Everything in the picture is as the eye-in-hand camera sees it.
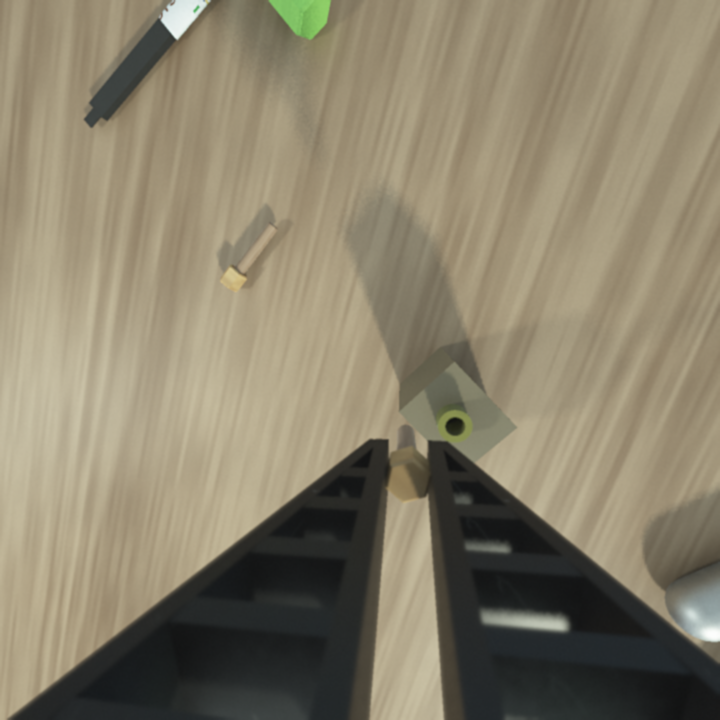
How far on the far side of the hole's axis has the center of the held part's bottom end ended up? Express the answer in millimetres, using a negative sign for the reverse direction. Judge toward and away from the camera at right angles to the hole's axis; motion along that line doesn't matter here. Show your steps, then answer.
Tip at (405, 432), hole at (455, 426)
Gap along the axis ≈ 11.4 mm
Pushed straight in, it lands at (405, 419)
Its miss has a component of 17.7 px towards the camera
Scale that way ≈ 3.38 px/mm
Offset = 17.7 / 3.38 = 5.2 mm
Answer: -5.2
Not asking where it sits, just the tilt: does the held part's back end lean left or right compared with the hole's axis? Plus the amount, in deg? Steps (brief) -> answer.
Tip at (405, 432)
30 mm back along its center line: (408, 481)
If it were straight, that would be at (407, 488)
The difference has a component of 2.5 px right
At about 5.57 px/mm, that's 2.5 / 5.57 = 0.4 mm
Its back end leans asin(0.4 / 30) = 1° that way, so its tip points left
Answer: right, 1°
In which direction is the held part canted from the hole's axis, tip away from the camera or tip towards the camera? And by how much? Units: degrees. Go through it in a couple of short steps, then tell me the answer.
If it were straight, the held part would be seen about 19° from end-on
It's seen about 17° from end-on
Its back end leans 19 - 17 = 2° towards the camera, so its tip points away from the camera
Answer: away, 2°
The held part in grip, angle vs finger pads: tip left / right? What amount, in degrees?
left, 1°
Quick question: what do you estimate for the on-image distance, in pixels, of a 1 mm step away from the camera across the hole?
3.4
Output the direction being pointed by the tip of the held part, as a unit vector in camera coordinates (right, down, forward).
[0.11, -0.12, 0.99]
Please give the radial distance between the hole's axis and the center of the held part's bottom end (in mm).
14.2 mm
